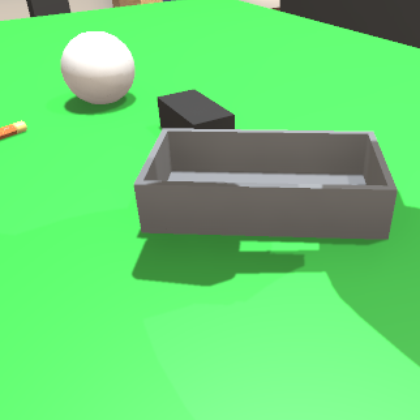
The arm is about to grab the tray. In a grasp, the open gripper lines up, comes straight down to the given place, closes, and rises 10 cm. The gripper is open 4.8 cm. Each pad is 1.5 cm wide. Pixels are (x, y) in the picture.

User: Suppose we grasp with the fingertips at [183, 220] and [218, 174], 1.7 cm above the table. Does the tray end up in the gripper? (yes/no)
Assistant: yes
